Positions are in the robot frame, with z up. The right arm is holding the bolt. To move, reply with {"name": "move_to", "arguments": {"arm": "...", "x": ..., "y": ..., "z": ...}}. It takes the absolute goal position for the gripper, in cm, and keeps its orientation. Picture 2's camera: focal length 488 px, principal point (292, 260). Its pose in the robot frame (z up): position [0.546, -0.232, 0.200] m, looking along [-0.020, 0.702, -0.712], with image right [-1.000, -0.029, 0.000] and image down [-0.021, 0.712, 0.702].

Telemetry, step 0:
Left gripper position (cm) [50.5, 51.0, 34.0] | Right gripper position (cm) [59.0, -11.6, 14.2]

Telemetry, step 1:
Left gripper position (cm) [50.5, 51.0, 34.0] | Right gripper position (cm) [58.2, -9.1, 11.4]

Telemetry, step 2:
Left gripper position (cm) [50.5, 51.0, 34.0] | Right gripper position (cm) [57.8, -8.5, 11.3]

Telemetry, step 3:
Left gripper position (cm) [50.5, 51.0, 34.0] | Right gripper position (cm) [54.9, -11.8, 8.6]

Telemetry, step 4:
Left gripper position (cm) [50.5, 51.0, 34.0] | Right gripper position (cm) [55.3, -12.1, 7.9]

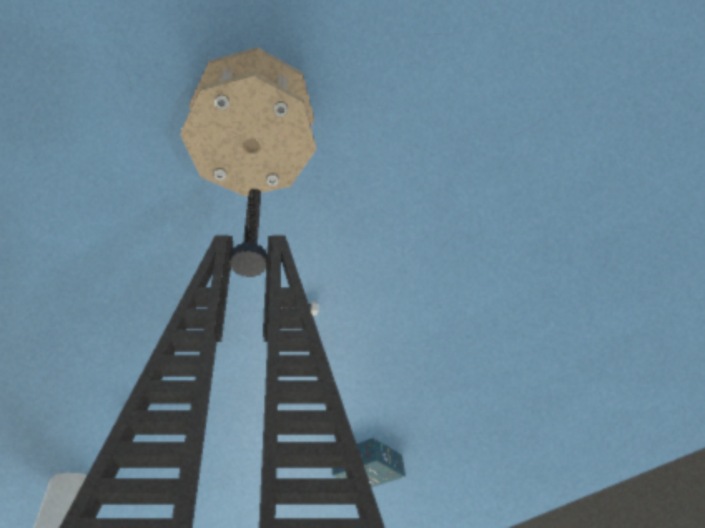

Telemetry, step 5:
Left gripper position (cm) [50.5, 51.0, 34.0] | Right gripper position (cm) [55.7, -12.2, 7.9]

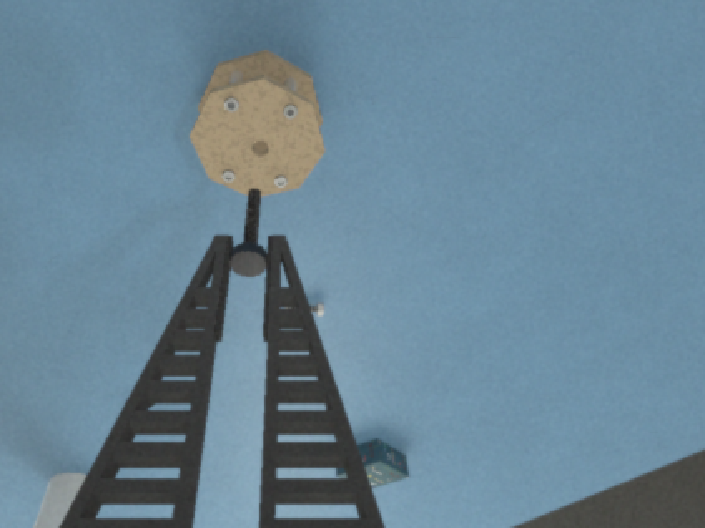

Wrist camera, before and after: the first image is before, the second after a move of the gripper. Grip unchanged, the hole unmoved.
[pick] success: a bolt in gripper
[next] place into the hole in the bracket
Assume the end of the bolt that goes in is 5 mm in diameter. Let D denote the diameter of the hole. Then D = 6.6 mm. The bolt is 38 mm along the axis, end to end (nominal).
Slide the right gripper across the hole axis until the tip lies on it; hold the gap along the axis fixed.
{"name": "move_to", "arguments": {"arm": "right", "x": 55.6, "y": -12.5, "z": 7.9}}
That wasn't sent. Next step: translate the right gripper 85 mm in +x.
{"name": "move_to", "arguments": {"arm": "right", "x": 64.2, "y": -12.2, "z": 7.9}}
